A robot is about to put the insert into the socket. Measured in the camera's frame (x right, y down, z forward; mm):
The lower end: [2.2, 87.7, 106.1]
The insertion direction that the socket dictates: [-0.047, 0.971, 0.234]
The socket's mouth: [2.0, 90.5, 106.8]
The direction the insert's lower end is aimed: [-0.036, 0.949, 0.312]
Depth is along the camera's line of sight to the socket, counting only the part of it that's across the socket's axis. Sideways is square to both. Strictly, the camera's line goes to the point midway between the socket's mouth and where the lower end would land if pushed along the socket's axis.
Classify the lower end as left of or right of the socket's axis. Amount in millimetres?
0.0 mm
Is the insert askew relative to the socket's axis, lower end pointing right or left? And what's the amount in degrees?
0°
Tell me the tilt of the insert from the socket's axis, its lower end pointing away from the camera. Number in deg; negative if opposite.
5
